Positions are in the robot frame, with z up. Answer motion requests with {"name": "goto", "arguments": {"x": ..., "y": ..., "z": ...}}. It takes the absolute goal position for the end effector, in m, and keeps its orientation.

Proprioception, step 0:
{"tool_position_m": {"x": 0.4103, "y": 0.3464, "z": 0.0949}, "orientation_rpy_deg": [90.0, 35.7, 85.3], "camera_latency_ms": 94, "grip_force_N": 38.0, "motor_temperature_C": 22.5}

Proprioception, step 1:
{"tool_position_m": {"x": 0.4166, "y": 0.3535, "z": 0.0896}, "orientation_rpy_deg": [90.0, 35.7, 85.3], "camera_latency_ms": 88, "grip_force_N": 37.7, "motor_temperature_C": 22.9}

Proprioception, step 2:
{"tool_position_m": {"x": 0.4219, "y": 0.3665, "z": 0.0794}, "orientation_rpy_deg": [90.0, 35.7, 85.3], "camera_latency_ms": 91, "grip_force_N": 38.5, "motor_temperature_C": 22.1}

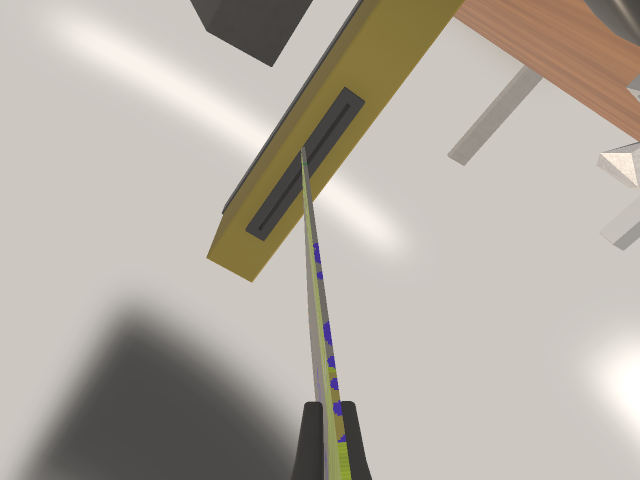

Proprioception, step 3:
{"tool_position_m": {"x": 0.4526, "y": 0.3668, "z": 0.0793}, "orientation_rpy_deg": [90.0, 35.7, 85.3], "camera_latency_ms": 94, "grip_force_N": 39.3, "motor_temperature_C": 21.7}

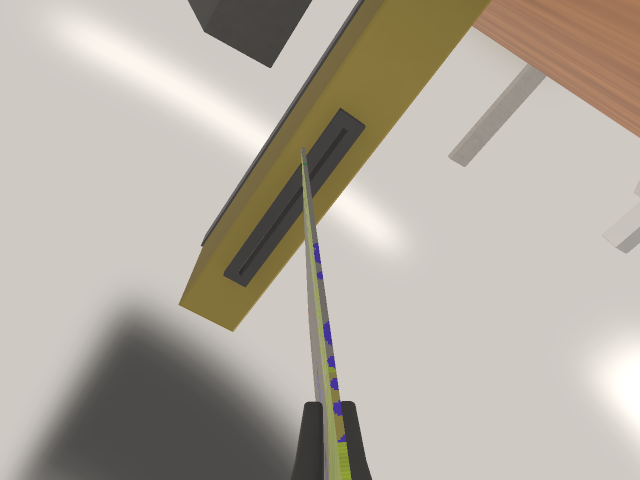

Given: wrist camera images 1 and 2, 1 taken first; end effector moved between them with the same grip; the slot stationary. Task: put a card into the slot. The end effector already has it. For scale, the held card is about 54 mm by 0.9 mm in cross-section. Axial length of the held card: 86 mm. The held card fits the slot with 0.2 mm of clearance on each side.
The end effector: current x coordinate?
0.4526 m
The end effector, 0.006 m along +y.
{"name": "goto", "arguments": {"x": 0.4526, "y": 0.3728, "z": 0.0793}}
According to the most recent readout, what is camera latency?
94 ms
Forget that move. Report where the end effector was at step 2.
{"x": 0.4219, "y": 0.3665, "z": 0.0794}
